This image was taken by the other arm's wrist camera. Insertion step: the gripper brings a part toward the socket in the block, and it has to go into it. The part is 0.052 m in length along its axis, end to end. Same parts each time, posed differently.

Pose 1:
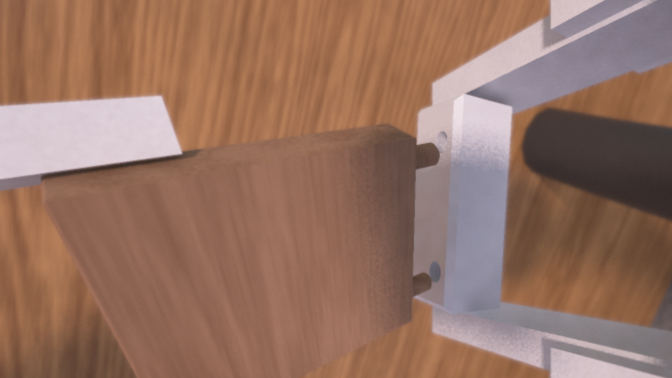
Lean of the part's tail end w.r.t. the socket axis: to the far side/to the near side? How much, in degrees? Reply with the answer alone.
Near side, 4.2°
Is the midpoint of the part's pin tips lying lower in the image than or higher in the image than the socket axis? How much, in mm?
Lower, 3 mm
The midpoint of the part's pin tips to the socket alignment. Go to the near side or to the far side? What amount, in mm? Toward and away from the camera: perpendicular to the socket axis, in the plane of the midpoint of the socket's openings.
Far side, 9 mm
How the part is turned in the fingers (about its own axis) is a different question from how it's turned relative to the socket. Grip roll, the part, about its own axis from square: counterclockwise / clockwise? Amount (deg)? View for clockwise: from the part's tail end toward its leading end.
Clockwise, 24.4°
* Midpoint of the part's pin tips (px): [430, 223]
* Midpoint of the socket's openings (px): [438, 208]

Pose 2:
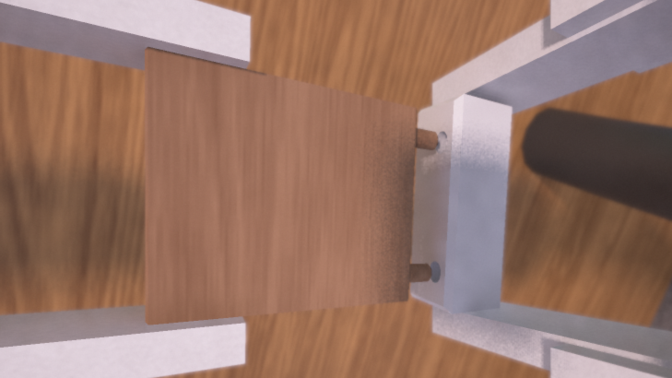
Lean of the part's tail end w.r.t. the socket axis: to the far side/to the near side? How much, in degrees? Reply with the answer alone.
0.0°
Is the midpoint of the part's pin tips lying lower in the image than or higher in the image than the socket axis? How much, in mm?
0 mm
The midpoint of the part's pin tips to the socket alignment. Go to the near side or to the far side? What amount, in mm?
0 mm
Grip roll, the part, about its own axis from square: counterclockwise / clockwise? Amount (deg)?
0.0°
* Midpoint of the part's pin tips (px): [431, 207]
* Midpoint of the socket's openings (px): [438, 208]

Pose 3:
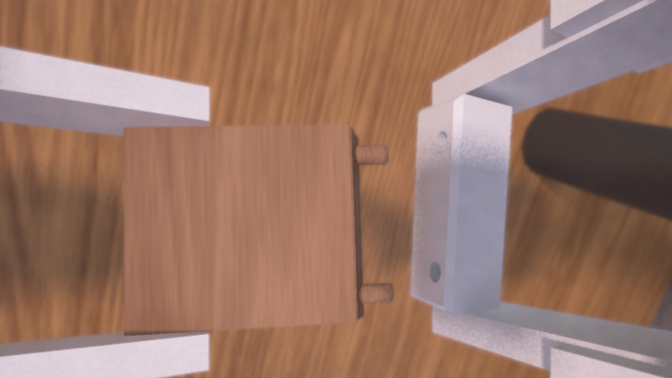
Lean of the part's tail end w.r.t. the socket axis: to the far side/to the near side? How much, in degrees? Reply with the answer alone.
Far side, 30.3°
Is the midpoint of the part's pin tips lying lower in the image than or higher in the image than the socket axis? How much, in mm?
Lower, 4 mm
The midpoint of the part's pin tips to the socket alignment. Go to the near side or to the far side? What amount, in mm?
0 mm
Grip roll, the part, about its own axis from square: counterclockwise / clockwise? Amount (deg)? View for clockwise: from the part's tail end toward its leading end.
Clockwise, 0.2°
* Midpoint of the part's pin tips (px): [390, 222]
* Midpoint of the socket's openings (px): [438, 208]

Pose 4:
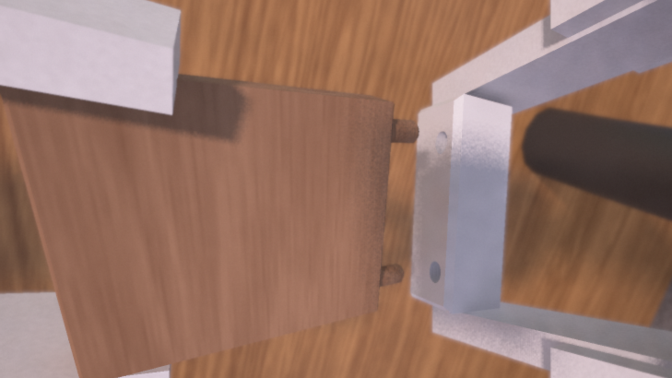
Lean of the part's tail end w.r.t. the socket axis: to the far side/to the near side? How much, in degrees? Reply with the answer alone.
Near side, 4.0°
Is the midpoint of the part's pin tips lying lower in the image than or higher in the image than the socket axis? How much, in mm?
0 mm
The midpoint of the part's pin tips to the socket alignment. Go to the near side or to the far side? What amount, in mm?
Far side, 7 mm
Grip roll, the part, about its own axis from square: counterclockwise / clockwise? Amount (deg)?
Counterclockwise, 13.3°
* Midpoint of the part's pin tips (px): [407, 207]
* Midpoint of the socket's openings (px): [438, 208]

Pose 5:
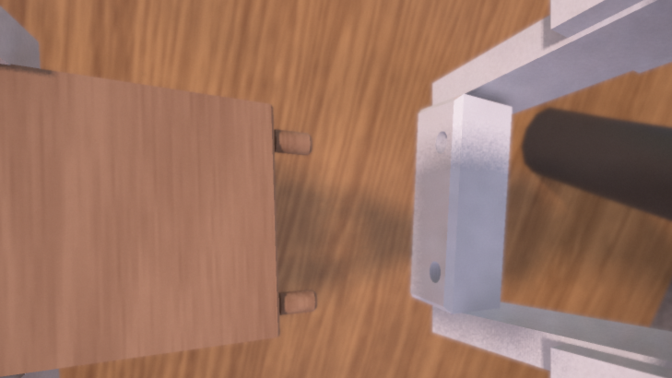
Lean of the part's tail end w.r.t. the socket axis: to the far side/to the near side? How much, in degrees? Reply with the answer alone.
Far side, 2.1°
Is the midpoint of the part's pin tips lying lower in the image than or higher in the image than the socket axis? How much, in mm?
Lower, 4 mm
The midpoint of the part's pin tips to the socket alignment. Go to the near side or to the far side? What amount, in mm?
0 mm
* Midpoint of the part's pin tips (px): [313, 222]
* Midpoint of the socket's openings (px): [438, 208]

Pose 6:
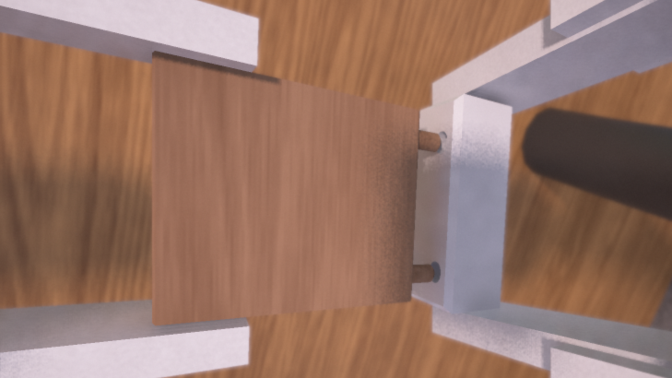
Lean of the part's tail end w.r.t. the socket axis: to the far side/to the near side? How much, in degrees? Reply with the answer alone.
0.0°
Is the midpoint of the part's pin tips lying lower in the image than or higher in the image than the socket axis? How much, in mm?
0 mm
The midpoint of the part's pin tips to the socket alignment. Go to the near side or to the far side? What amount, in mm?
0 mm
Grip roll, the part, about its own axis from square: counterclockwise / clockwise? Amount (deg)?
Counterclockwise, 5.4°
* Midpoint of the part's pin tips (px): [434, 208]
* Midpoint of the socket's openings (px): [438, 208]

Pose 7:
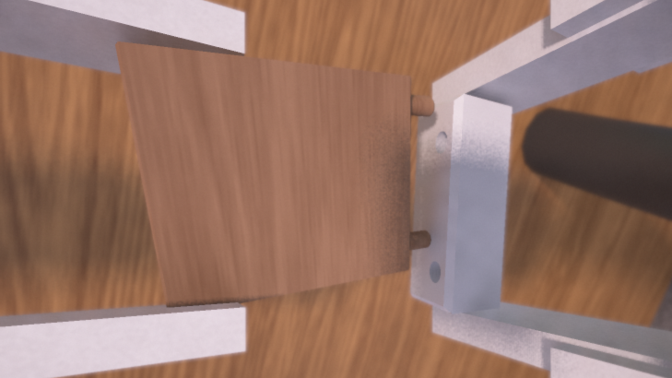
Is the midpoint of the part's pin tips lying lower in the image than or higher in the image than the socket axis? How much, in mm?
Higher, 7 mm
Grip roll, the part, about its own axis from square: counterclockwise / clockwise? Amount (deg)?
Clockwise, 19.4°
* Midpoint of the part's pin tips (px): [429, 175]
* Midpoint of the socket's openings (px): [438, 208]

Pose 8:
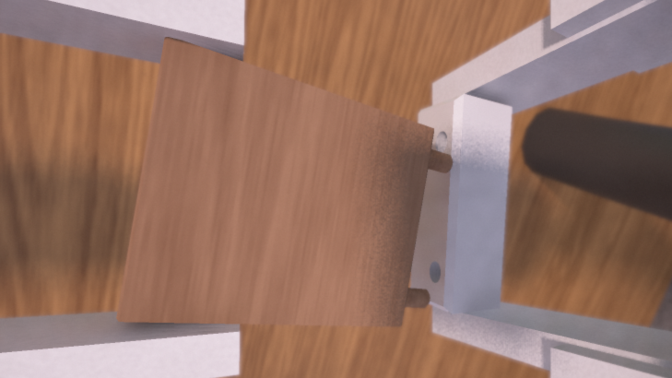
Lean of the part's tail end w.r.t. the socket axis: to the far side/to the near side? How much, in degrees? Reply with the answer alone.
Far side, 1.3°
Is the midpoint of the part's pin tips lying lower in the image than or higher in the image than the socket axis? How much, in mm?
Lower, 5 mm
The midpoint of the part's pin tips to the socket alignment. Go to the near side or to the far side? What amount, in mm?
Far side, 4 mm
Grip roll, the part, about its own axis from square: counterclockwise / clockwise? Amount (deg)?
Counterclockwise, 0.1°
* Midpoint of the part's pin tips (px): [437, 231]
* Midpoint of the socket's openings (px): [438, 208]
